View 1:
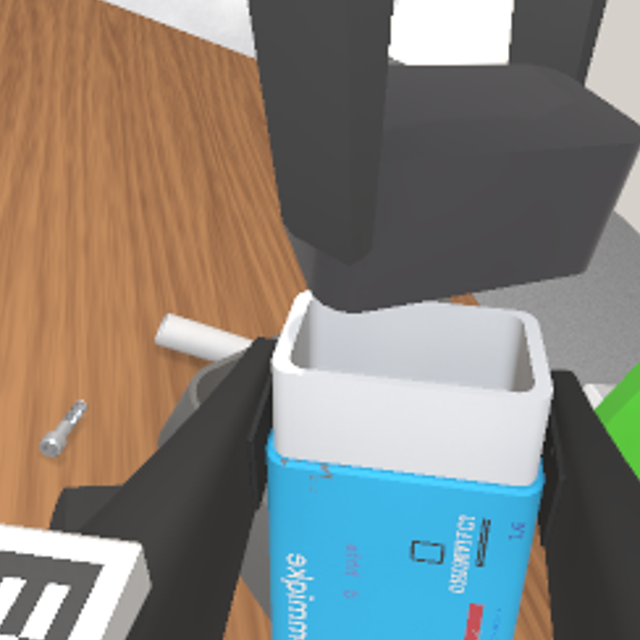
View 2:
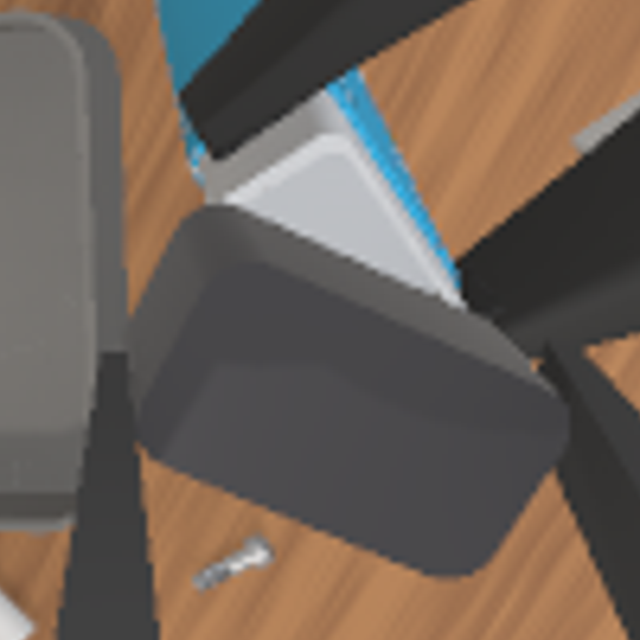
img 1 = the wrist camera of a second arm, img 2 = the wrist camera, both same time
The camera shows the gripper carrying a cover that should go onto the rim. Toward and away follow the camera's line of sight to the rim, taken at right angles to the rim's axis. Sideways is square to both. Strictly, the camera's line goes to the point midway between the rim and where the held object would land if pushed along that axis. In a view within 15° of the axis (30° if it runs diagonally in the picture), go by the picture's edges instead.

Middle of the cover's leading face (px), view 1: [437, 235]
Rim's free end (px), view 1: [412, 339]
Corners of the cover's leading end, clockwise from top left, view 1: [273, 201], [515, 178], [605, 271], [320, 321]
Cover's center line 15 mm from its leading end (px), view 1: [459, 152]
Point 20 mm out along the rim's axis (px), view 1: [422, 222]
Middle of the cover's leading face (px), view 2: [311, 353]
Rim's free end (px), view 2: [348, 282]
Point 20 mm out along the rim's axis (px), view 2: [377, 364]
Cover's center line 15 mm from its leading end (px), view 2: [338, 400]
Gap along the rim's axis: 14 mm
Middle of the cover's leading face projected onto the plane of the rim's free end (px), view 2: [294, 295]
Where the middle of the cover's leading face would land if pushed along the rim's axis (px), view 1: [430, 314]
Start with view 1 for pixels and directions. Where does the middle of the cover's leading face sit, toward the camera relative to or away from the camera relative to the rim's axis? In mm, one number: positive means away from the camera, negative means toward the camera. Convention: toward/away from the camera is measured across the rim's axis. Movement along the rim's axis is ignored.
+7
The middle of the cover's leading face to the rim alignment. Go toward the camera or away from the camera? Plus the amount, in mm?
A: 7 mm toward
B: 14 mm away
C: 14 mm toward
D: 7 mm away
A
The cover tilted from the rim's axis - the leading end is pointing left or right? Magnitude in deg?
7.5° left
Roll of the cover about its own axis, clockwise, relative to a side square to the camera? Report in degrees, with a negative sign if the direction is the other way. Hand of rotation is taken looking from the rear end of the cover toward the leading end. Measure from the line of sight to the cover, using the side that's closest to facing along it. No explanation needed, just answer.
-35.4
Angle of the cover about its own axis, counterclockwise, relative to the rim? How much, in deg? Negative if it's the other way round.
+28.5
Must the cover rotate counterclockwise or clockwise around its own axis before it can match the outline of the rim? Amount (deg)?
28.5° clockwise
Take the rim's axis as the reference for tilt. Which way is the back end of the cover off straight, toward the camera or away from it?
Toward the camera, by 7.5°.
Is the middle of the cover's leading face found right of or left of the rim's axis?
Right
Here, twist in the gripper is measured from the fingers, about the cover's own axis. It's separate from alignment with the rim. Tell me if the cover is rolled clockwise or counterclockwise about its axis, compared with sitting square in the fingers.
Clockwise
